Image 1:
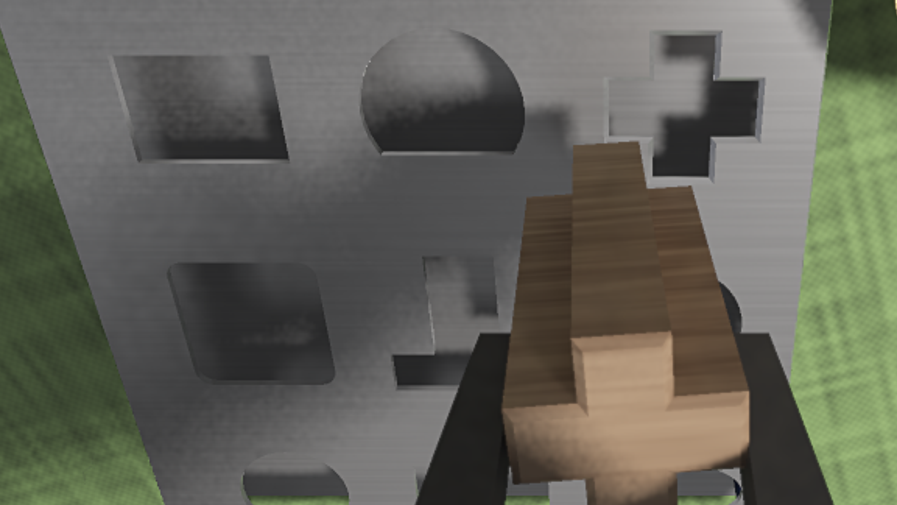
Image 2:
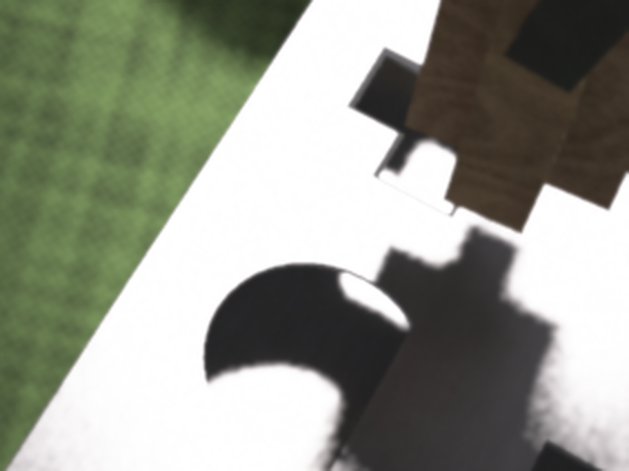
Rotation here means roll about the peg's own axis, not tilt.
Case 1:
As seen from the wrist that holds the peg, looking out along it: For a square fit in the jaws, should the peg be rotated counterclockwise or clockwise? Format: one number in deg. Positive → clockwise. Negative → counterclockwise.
3
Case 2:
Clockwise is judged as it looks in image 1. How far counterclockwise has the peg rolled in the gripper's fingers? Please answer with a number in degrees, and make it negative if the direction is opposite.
3
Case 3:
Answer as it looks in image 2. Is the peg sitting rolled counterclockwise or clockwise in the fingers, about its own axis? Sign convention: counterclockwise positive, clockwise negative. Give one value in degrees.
3
